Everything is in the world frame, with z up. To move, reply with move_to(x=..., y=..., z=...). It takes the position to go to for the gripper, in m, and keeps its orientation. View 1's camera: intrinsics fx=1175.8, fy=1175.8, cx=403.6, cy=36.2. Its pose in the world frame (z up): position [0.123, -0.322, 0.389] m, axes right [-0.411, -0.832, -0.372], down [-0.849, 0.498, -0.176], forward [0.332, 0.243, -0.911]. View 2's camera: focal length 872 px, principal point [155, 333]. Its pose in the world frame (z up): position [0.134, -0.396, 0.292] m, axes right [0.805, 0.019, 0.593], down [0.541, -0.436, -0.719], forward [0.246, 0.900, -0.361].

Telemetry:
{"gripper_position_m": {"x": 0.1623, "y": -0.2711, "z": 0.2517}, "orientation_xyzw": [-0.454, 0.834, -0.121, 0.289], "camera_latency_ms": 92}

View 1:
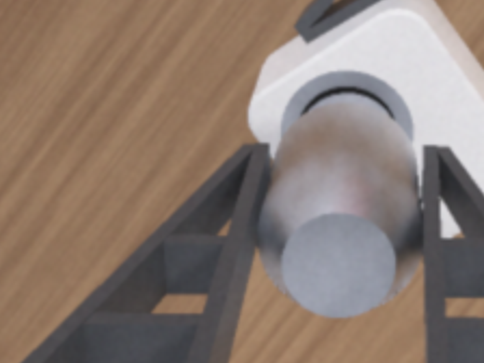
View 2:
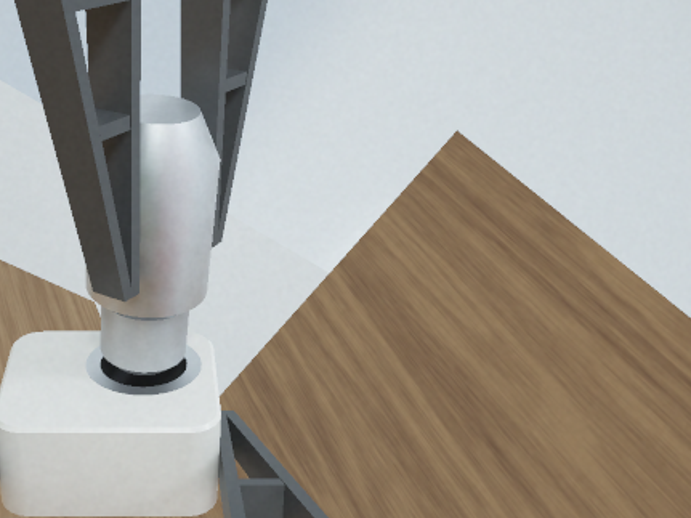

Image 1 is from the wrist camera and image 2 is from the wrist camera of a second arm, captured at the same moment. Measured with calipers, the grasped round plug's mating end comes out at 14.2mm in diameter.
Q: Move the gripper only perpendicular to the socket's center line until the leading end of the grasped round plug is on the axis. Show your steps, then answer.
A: Now at {"x": 0.1623, "y": -0.2711, "z": 0.2517}
Move by {"x": 0.0001, "y": 0.0001, "z": 0.0001}
x: 0.1623 + 0.0001 = 0.1624
y: -0.2711 + 0.0001 = -0.2710
z: 0.2517 + 0.0001 = 0.2518
So: move_to(x=0.1624, y=-0.2710, z=0.2518)
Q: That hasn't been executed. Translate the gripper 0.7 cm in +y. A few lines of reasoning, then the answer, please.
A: Now at {"x": 0.1623, "y": -0.2711, "z": 0.2517}
Move by {"x": 0.0000, "y": 0.0070, "z": 0.0000}
x: 0.1623 + 0.0000 = 0.1623
y: -0.2711 + 0.0070 = -0.2641
z: 0.2517 + 0.0000 = 0.2517
So: move_to(x=0.1623, y=-0.2641, z=0.2517)
